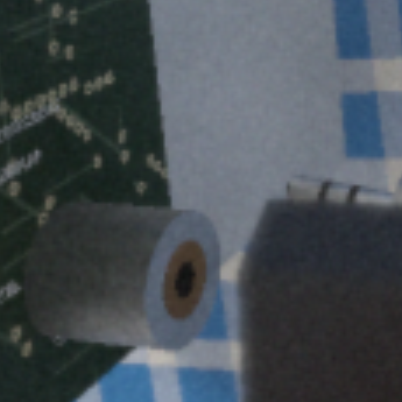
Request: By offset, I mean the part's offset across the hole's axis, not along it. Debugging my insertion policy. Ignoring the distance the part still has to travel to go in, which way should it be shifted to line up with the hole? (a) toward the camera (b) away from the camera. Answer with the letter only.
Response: a
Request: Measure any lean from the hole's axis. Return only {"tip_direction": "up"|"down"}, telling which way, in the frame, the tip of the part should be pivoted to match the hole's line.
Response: {"tip_direction": "down"}
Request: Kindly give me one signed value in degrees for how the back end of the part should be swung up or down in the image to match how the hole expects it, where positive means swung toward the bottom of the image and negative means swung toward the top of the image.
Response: -6°
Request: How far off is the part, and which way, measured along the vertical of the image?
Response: 11.0 mm toward the top
